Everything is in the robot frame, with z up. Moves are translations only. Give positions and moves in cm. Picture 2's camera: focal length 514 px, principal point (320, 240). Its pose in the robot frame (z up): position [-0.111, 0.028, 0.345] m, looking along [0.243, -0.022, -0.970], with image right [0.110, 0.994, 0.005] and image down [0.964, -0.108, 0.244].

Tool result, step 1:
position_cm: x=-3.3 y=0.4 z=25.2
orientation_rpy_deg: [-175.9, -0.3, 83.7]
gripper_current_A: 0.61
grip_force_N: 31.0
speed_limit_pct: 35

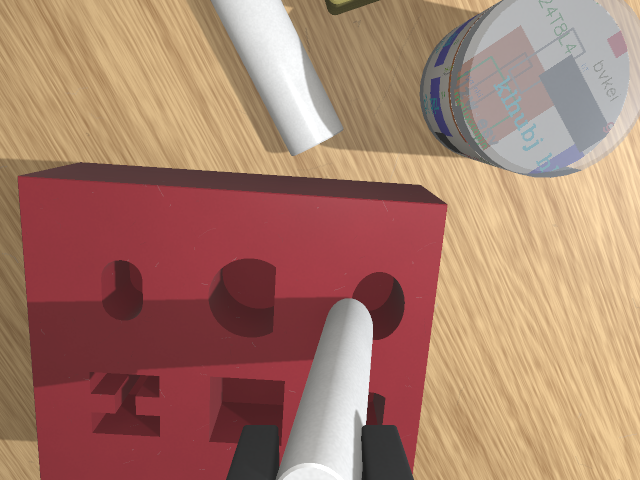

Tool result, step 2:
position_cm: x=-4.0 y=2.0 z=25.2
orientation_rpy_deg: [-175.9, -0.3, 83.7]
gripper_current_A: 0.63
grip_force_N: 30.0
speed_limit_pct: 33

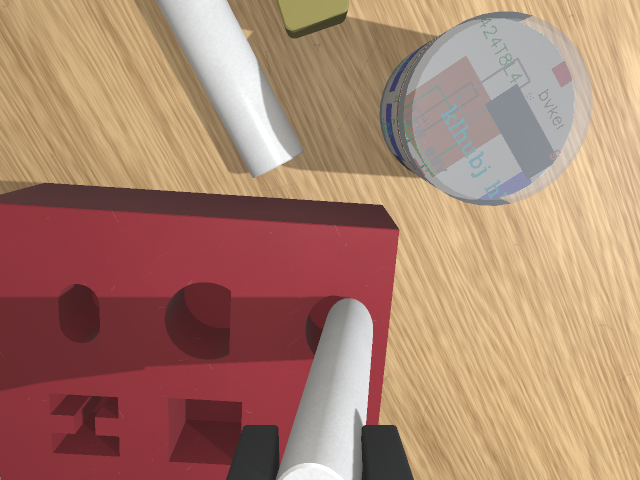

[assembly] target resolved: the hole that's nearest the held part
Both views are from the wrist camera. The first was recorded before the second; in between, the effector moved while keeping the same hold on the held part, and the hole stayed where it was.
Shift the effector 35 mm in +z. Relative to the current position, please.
x=0.0 y=0.0 z=3.5
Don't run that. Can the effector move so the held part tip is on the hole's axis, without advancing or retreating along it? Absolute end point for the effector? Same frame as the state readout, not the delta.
x=-4.0 y=1.4 z=25.2
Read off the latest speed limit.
33%
